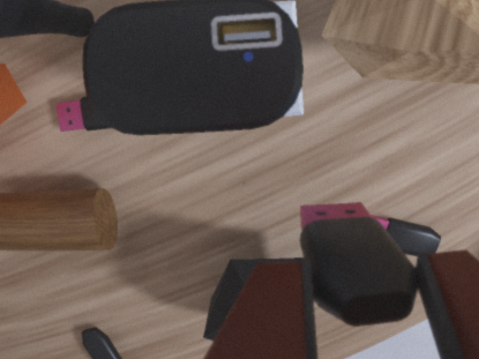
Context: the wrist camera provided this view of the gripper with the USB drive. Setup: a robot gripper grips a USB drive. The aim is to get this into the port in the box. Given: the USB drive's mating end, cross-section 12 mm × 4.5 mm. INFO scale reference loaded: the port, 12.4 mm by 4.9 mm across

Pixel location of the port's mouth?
[246, 31]
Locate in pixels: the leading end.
[331, 214]
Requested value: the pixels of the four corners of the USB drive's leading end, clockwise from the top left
[300, 204], [361, 201], [361, 222], [300, 226]
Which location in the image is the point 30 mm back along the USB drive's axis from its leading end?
[364, 282]
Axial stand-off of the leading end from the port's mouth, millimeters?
Unclear from nearly end-on: about 6 to 17 mm. A side view would help.
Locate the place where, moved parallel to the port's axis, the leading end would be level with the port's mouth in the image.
[325, 198]
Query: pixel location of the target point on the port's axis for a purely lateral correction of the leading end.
[243, 28]
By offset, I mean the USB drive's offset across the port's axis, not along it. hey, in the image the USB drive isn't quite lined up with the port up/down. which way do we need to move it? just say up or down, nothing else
up
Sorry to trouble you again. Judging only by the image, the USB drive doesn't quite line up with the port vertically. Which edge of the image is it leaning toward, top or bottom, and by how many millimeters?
Bottom, 35.8 mm
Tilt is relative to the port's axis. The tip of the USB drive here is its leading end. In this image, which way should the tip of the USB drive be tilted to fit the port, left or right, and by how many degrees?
Right, 2 degrees
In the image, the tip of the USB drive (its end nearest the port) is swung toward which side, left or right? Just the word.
left
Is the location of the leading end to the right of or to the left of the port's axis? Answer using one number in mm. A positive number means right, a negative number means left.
+16.5
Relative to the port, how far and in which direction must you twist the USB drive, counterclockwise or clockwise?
Twist it 4° counterclockwise.
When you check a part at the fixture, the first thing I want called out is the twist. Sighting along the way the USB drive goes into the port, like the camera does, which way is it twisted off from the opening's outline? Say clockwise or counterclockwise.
clockwise
